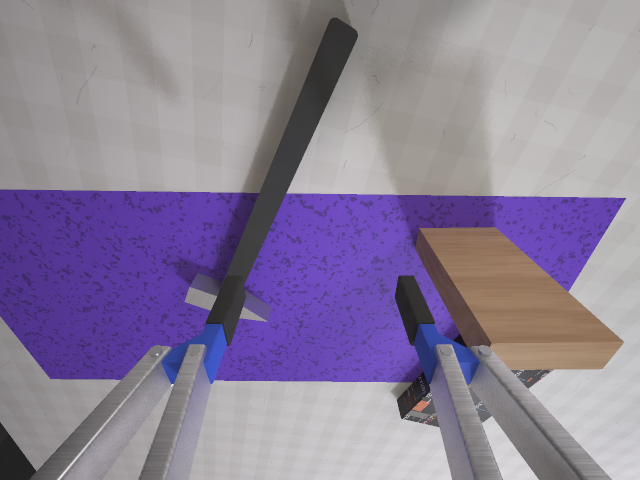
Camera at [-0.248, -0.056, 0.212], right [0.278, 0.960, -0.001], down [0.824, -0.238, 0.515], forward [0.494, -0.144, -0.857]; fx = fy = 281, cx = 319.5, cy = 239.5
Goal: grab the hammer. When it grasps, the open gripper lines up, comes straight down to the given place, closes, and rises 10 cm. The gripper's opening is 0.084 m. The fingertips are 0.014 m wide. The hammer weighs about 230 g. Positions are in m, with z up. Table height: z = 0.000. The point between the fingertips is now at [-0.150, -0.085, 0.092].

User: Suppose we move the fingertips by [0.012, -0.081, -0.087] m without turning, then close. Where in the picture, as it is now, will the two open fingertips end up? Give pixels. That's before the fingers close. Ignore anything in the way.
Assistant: [188, 251] and [283, 251]

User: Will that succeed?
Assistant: Yes
